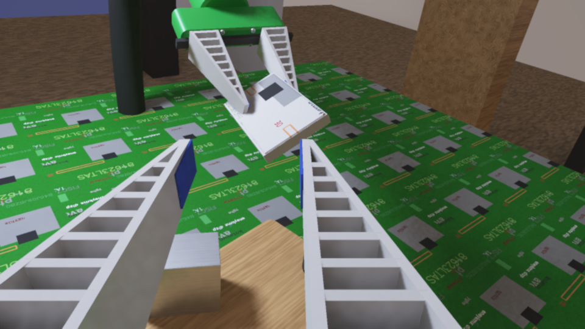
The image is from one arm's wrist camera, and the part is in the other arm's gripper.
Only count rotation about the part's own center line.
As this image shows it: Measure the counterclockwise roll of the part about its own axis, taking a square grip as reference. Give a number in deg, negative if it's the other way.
28
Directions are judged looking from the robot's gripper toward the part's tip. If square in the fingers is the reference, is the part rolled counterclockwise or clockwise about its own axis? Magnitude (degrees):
Clockwise, 28°
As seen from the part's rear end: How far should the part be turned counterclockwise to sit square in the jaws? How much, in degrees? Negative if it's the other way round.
28
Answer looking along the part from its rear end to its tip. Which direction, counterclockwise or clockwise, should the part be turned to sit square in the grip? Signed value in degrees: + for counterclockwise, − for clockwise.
28
